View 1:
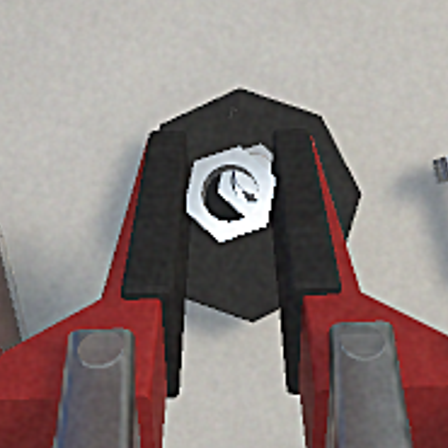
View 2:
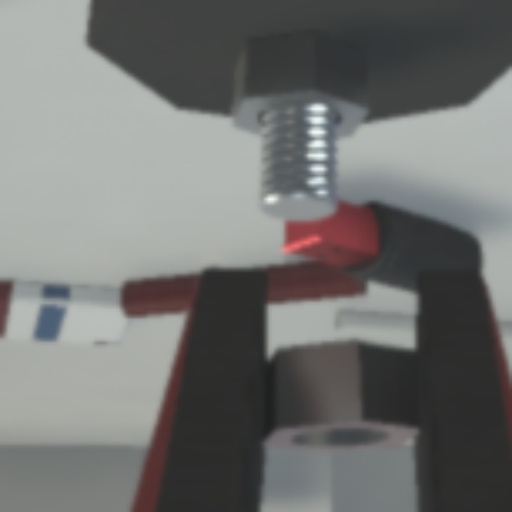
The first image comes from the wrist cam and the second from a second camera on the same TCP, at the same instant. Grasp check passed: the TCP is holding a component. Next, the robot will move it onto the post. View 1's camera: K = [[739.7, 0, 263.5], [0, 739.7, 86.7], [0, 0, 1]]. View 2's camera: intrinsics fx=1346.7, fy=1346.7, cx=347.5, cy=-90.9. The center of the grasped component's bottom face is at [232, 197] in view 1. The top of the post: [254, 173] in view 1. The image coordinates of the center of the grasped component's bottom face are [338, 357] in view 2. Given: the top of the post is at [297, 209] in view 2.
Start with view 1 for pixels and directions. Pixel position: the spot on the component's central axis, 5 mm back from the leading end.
[230, 194]
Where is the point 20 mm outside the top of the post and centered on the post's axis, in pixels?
[257, 157]
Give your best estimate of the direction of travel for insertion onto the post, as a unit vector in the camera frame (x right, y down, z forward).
[-0.03, 0.24, 0.97]
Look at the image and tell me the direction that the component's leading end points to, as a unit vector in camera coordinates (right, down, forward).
[0.01, 0.25, 0.97]
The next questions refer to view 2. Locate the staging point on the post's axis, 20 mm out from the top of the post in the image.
[293, 421]
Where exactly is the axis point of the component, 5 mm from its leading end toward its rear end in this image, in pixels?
[340, 416]
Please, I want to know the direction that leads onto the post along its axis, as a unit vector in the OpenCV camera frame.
[0.00, -0.85, 0.52]
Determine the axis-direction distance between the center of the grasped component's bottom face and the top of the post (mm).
15.7 mm
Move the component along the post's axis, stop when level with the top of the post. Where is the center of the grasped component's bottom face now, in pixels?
[339, 189]
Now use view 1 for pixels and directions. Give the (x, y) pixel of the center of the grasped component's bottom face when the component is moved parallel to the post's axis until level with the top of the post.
[232, 206]
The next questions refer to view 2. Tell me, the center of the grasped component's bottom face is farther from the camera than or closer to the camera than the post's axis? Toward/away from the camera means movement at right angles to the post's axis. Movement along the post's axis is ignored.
Closer
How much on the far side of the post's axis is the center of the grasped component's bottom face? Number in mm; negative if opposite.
-5.9
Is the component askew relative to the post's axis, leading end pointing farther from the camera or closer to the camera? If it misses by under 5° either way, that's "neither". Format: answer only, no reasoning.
neither
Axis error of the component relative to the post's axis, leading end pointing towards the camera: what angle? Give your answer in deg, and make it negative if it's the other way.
0
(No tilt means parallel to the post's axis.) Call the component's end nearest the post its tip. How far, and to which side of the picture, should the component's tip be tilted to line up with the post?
2° to the right
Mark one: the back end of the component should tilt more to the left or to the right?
left
